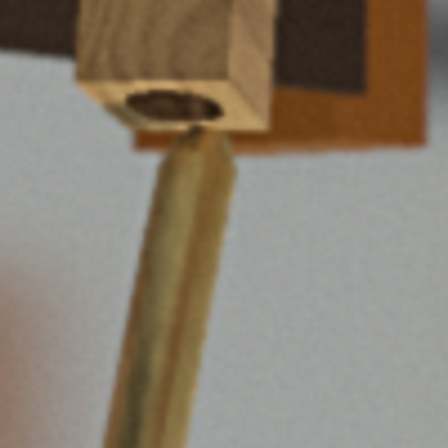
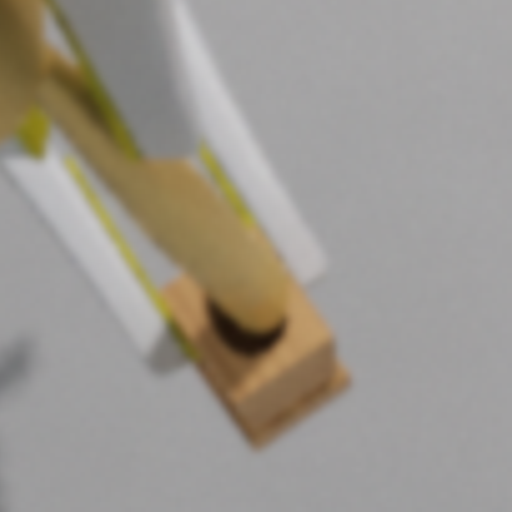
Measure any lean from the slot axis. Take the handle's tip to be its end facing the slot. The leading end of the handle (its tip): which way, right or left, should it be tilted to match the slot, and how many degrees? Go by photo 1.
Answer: Left, 8°
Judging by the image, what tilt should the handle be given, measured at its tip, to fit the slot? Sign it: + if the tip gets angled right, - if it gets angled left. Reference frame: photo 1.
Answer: -8°
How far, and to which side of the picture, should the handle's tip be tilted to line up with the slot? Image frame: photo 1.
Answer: 8° to the left
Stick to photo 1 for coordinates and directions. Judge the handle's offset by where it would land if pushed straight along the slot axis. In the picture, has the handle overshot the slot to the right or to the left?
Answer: It has overshot to the right.
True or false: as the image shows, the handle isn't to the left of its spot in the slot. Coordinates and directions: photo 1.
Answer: True
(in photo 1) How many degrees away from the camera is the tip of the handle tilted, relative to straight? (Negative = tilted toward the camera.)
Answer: 5°
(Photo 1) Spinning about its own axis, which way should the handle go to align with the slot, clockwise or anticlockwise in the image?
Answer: It should go anticlockwise.
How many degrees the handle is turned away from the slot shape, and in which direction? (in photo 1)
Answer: 38° clockwise
